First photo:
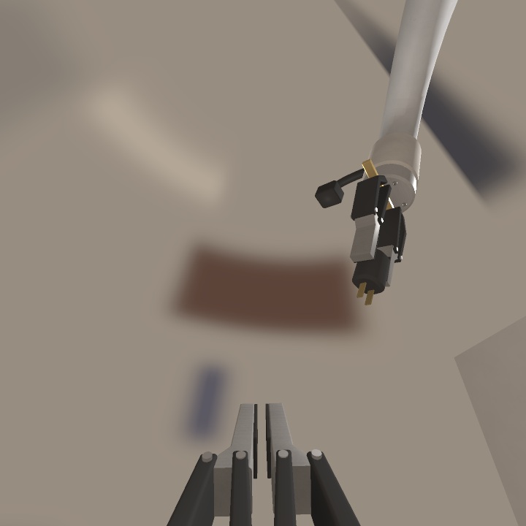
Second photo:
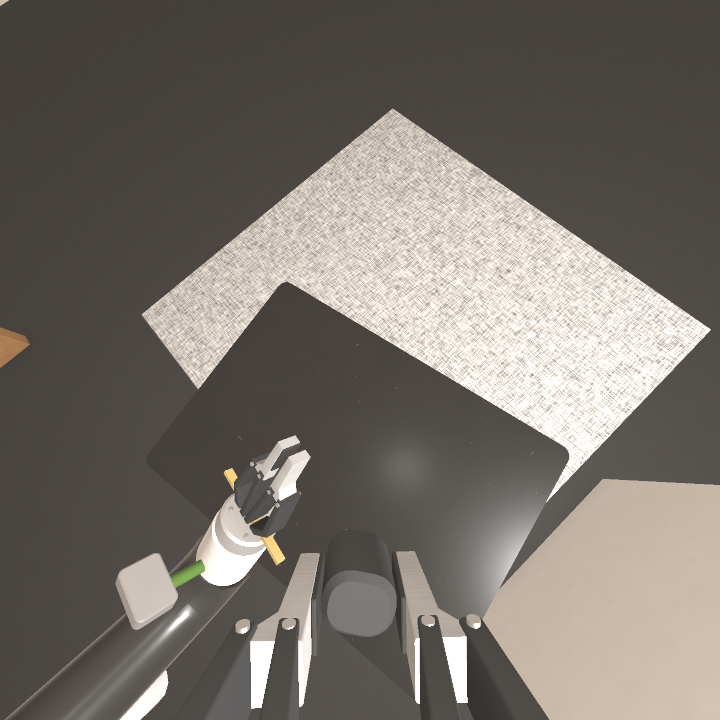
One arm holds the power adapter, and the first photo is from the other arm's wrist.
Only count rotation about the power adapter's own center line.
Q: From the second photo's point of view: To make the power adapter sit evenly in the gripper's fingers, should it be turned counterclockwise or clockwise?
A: counterclockwise
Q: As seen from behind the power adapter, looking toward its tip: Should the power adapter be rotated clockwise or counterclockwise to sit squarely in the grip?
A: counterclockwise
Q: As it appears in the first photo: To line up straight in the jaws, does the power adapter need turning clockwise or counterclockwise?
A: clockwise
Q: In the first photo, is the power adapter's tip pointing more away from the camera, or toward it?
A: toward
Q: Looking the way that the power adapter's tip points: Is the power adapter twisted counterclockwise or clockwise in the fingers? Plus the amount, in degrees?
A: clockwise, 13°
